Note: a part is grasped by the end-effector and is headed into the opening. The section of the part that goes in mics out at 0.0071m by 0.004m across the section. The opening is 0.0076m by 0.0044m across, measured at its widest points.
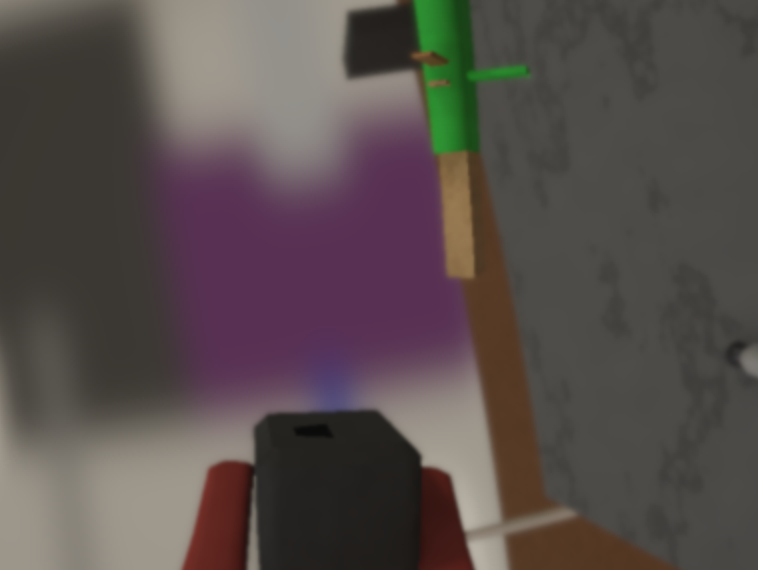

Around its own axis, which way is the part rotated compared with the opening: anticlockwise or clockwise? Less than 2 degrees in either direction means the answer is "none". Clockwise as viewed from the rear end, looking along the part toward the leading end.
clockwise

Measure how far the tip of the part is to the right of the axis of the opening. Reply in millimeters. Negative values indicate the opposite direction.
19.5

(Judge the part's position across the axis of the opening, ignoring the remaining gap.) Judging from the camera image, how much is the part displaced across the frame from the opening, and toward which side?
19.5 mm toward the right

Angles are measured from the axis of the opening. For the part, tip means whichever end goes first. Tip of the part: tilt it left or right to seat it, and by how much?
Left by 2.7°

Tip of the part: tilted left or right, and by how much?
Right by 2.7°

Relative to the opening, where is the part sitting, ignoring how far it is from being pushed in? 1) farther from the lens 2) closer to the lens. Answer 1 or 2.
1

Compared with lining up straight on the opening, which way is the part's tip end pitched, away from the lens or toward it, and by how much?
Away from the lens, 5.5°

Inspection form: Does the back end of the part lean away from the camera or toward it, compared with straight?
The back end leans 5.5° toward the camera.

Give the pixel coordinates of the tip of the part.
x=465, y=274

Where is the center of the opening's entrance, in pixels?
x=312, y=430

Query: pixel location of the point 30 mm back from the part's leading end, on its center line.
x=448, y=47

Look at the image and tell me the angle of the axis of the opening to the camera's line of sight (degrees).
76.2 degrees

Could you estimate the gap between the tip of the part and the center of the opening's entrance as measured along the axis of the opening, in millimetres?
18.6 mm

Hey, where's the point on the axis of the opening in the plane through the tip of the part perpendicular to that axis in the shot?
x=310, y=278

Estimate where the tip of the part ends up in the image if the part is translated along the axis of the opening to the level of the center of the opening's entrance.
x=465, y=414
